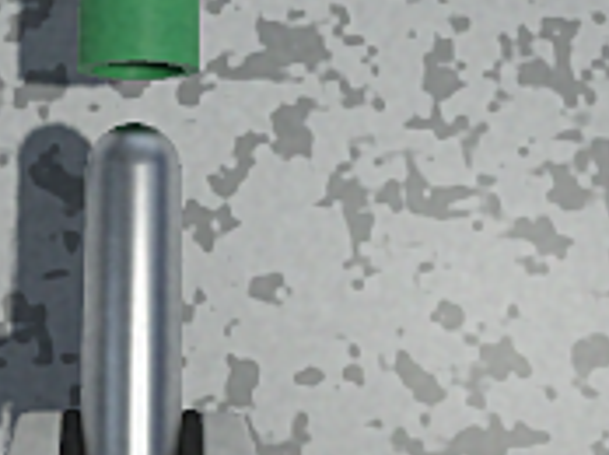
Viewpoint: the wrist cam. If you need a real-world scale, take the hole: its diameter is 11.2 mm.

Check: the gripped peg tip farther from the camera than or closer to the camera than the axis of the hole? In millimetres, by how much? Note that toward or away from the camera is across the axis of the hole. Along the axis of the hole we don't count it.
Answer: Can't tell exactly from this view: probably between 11.0 mm closer and 0.0 mm. I'd look again from closer, or from another side.
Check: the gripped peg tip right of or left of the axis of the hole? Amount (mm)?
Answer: left, 0.4 mm
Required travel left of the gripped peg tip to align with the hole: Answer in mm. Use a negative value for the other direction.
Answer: -0.4
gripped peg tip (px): [134, 123]
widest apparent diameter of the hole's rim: 93 px
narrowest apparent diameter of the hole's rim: 17 px
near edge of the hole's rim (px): [138, 61]
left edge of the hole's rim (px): [91, 70]
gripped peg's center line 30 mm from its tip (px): [131, 402]
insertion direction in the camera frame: [0.00, -0.98, 0.21]
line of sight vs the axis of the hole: 80 degrees
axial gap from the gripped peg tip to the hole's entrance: 6.8 mm
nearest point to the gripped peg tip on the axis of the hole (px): [138, 127]
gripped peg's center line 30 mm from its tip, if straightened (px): [132, 402]
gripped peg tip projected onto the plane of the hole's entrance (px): [134, 64]
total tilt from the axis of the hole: 0 degrees
